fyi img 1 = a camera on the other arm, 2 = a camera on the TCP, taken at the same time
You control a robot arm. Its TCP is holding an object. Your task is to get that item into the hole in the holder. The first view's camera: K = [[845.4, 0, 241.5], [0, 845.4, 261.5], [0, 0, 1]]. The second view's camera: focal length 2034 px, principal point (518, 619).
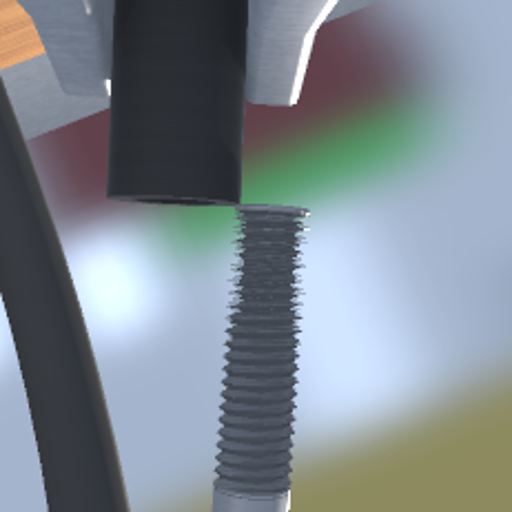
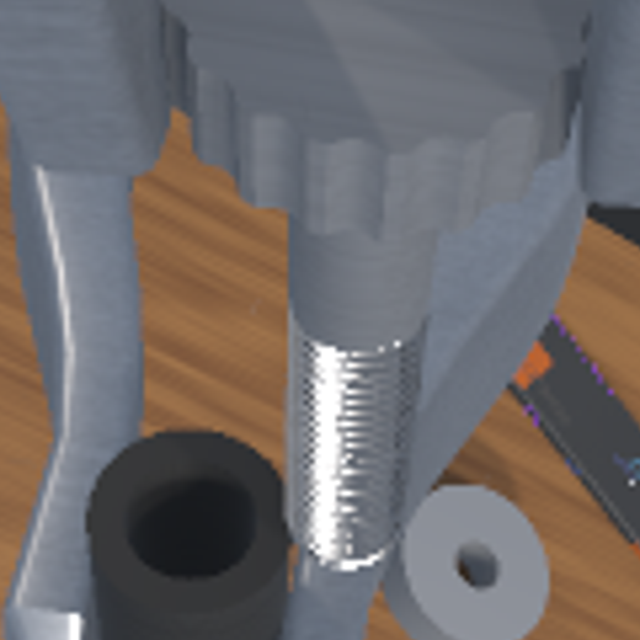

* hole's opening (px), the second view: (190, 519)
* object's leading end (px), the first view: (272, 207)
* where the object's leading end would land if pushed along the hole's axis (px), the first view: (272, 204)
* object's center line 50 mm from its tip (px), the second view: (377, 34)
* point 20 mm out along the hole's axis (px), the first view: (165, 395)
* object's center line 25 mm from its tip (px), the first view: (254, 453)
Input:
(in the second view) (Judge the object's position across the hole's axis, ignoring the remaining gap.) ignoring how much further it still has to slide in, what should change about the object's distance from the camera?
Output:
make it closer
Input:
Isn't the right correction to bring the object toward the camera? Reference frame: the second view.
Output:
Yes
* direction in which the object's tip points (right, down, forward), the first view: [0.07, -1.00, -0.01]
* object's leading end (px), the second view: (344, 518)
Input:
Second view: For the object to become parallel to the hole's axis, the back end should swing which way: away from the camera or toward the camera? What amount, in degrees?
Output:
0°
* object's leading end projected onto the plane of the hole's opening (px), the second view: (343, 520)
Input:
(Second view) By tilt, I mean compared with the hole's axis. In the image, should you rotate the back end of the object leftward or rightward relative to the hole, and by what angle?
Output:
Rightward, 2°
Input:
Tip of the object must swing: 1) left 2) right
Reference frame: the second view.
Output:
1
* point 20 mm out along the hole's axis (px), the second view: (188, 370)
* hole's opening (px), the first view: (173, 201)
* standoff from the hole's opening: 0.03 cm
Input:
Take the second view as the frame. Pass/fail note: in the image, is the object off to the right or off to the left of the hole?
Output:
Off to the right
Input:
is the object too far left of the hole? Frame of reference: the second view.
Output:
no
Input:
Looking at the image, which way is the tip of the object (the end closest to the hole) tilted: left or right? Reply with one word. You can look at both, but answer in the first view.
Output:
right
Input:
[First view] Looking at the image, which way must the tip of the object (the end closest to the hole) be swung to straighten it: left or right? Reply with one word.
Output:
left
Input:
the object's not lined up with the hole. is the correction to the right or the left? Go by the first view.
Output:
to the left
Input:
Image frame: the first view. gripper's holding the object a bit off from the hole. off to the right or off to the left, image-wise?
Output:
to the right
